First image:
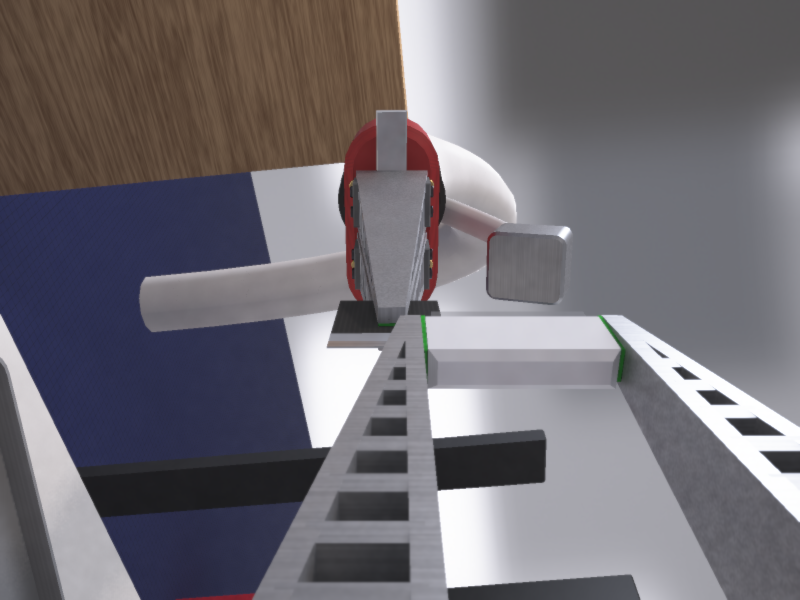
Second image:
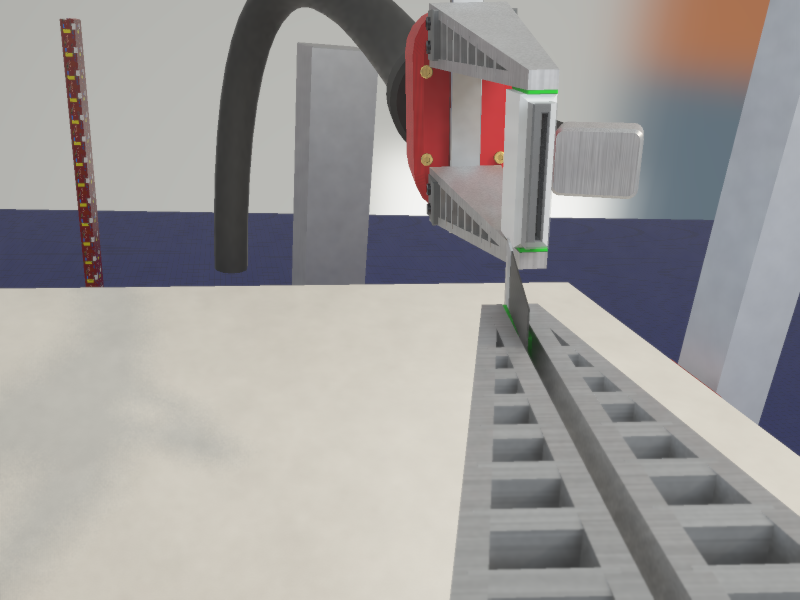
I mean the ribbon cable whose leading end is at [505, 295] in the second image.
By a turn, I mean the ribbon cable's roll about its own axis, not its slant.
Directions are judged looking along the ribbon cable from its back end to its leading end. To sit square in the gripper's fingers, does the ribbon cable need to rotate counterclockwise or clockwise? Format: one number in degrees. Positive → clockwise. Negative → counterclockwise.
0.0
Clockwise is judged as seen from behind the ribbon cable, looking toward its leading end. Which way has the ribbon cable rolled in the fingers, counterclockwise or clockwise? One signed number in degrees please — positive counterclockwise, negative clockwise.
0.0
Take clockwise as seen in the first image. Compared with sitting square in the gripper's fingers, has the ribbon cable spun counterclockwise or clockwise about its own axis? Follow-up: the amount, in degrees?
0.0 degrees
